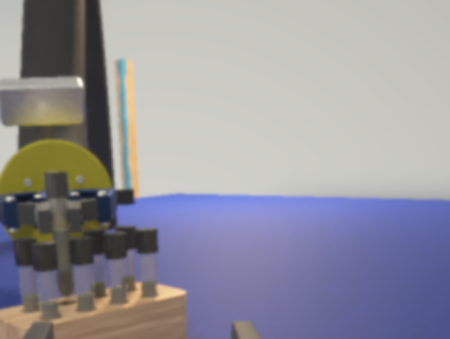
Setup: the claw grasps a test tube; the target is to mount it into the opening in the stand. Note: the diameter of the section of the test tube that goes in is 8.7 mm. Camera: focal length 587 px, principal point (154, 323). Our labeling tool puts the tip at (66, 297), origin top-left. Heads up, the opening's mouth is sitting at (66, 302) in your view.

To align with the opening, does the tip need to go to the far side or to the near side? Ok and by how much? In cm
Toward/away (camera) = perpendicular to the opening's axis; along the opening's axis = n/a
Can't tell exactly from this view: probably between 0.70 cm to the near side and 0.60 cm to the far side. A closer look or another angle would help.

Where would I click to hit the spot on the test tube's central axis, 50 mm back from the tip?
(57, 192)

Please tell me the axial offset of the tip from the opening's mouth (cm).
0.25 cm

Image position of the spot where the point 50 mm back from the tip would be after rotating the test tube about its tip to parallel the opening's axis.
(57, 192)

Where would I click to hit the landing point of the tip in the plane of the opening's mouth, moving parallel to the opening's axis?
(67, 302)

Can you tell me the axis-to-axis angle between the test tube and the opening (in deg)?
0°
